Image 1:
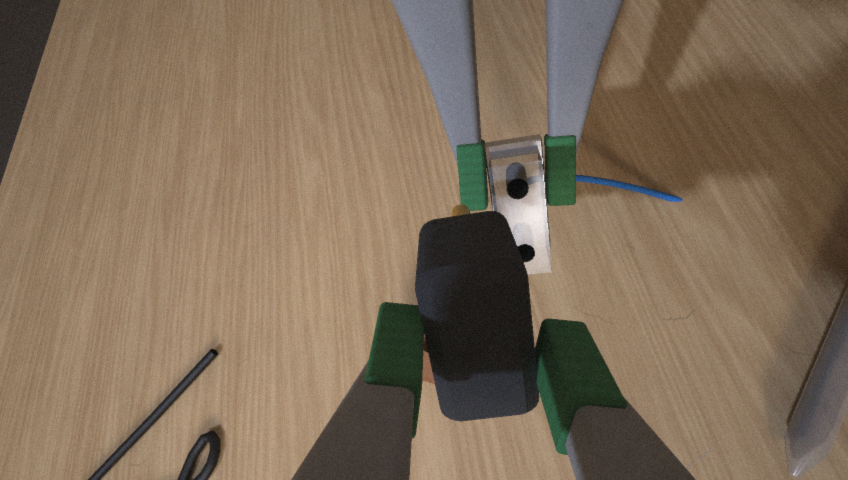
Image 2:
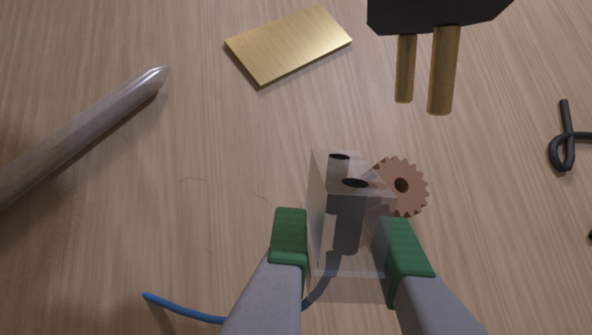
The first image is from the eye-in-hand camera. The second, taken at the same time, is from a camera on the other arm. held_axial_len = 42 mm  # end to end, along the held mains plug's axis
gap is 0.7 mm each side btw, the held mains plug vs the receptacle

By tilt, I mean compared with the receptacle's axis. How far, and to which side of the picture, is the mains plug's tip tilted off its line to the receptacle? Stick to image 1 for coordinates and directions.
7° to the left
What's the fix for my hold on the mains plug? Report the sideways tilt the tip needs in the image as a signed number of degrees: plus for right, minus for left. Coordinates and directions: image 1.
7°
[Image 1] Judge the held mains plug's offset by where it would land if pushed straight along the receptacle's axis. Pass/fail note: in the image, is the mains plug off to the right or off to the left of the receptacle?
Off to the left
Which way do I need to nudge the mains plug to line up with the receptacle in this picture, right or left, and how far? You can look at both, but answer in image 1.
Right, 13.9 mm
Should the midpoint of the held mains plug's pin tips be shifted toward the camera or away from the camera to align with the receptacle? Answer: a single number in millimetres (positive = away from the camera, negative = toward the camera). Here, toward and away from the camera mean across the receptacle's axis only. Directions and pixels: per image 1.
-0.7
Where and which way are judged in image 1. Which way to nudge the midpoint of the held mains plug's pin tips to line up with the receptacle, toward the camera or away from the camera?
Toward
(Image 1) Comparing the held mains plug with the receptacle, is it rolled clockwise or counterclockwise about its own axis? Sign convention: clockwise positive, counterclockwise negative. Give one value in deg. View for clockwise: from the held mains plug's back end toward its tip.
1
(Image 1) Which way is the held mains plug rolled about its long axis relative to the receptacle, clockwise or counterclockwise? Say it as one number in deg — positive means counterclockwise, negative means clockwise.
-1
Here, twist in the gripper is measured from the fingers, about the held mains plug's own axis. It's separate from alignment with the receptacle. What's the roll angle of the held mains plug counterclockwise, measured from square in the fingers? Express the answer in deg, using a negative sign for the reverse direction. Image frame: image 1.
16
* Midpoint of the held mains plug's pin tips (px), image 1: [466, 247]
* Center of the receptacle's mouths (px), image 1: [521, 222]
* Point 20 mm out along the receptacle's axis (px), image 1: [524, 255]
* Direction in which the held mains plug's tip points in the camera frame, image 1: [0.02, -0.41, 0.91]
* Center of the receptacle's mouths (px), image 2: [346, 168]
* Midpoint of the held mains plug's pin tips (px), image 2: [418, 107]
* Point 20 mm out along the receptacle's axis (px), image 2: [358, 80]
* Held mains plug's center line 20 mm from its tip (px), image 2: [426, 6]
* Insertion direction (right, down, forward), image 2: [-0.08, 0.94, 0.32]
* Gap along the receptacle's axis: 15.4 mm
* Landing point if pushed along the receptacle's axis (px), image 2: [405, 173]
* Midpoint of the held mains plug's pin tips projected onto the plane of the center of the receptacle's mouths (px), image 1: [469, 223]
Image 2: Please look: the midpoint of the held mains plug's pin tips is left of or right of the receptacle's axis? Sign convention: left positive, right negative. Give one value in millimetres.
-13.5
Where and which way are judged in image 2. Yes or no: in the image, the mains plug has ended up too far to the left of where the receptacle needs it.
No
